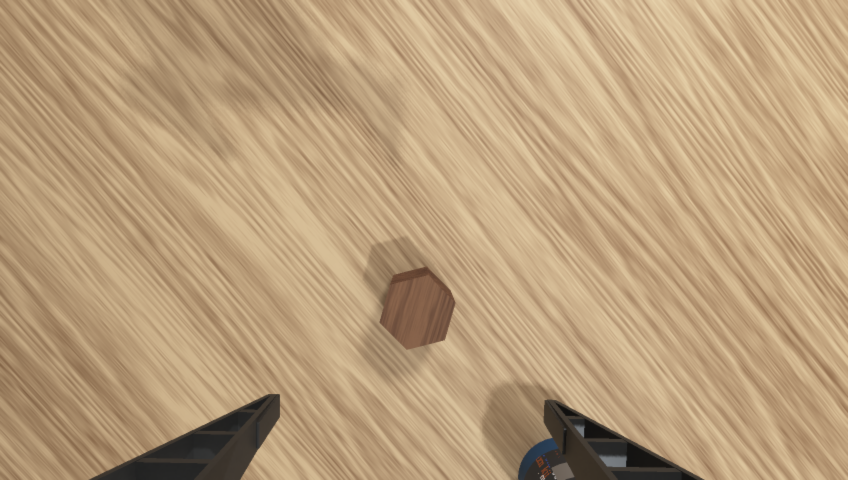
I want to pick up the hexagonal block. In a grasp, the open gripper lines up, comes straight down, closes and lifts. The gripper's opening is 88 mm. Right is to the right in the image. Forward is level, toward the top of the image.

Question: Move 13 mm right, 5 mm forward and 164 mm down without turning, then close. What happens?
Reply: It's held firmly, and lifts cleanly.

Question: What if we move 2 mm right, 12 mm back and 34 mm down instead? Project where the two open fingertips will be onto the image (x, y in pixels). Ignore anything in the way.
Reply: (310, 398) and (525, 403)

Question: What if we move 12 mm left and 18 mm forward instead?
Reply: (243, 352) and (509, 358)

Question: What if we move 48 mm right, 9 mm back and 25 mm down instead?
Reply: (424, 398) and (648, 403)

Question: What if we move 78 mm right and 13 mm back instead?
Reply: (514, 440) and (772, 446)

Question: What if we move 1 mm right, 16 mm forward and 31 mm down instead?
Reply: (305, 332) and (525, 337)

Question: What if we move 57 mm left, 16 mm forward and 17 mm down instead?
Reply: (135, 344) and (376, 350)

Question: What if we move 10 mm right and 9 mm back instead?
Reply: (311, 430) and (573, 435)

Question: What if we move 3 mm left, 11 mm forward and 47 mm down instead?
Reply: (305, 334) and (508, 339)
